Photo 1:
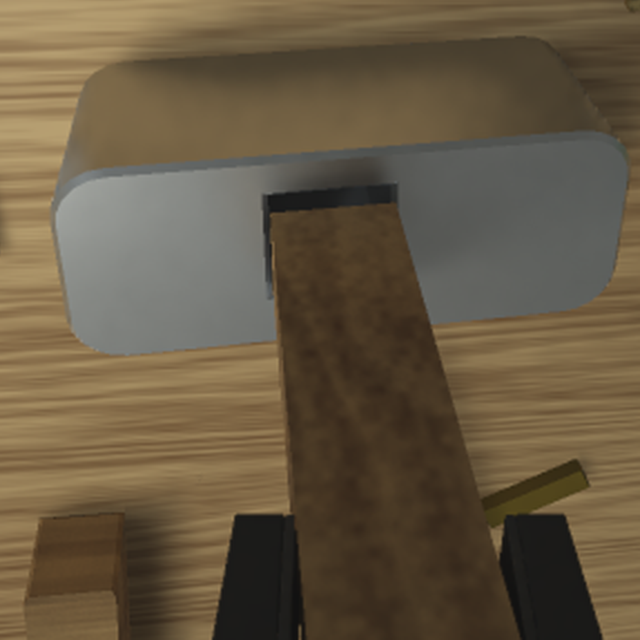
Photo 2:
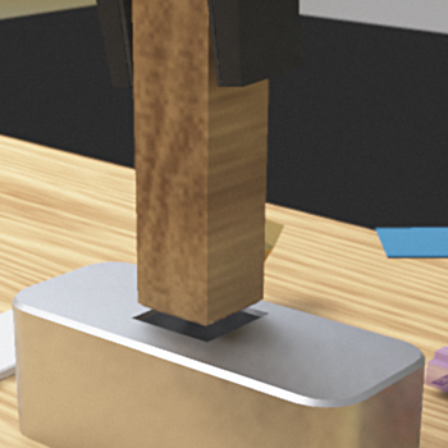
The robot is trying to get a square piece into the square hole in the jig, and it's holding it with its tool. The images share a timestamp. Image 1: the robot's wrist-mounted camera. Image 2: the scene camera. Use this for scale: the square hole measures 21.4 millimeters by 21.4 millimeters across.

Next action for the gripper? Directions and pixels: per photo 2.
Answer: It's lined up and straight, so slide it straight in.
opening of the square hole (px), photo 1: (331, 242)
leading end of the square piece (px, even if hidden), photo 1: (333, 252)
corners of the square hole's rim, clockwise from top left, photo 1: (267, 198), (392, 187), (389, 283), (272, 295)
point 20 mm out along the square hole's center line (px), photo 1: (346, 331)
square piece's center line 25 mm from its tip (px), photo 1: (353, 371)
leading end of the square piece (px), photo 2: (200, 305)
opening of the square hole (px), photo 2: (200, 315)
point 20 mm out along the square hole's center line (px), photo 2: (200, 235)
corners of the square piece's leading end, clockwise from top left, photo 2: (144, 306), (195, 285), (256, 303), (206, 325)
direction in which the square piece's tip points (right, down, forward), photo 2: [0.01, 0.93, 0.38]
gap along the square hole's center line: 2.7 mm
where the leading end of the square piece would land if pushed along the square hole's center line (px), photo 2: (200, 315)
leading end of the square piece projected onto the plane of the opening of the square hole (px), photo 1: (331, 242)
